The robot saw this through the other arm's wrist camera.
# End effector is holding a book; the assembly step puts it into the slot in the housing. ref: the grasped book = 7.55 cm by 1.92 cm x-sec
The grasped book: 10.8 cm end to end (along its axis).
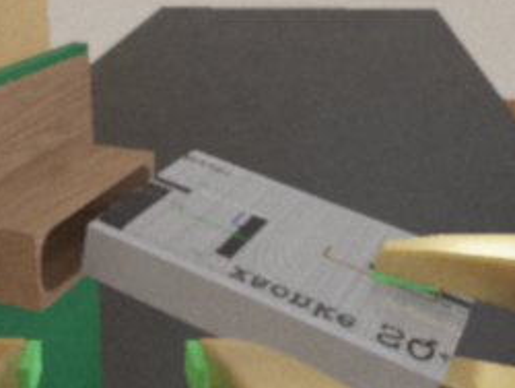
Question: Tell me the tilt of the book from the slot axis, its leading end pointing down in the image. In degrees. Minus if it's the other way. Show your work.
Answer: Leading end at (143, 205)
50 mm back along its center line: (277, 262)
If it were straight, that would be at (286, 228)
The difference has a component of 35.0 px down in the image
At about 3.16 px/mm, that's 35.0 / 3.16 = 11.1 mm
Its tail end leans asin(11.1 / 50) = 13° that way, so its leading end points up in the image
=> -13
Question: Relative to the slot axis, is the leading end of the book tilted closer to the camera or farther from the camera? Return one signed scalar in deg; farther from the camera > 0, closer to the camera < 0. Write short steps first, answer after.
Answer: If it were straight, the book would be seen about 66° from end-on
It's seen about 69° from end-on
Its tail end leans 69 - 66 = 3° farther from the camera, so its leading end points closer to the camera
=> -3
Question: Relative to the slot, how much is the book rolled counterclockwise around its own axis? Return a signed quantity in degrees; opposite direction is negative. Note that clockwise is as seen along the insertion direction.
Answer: 2
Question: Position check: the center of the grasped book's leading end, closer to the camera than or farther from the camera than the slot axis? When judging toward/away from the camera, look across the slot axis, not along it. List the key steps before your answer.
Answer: Leading end at (143, 205), slot at (103, 224)
Gap along the axis ≈ 6.0 mm
Pushed straight in, it lands at (127, 203)
Its miss has a component of 20.4 px farther from the camera
Scale that way ≈ 1.27 px/mm
Offset = 20.4 / 1.27 = 16.1 mm
=> farther
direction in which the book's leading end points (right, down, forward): [-0.85, -0.40, 0.34]
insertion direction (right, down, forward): [-0.89, -0.19, 0.41]
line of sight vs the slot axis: 64 deg
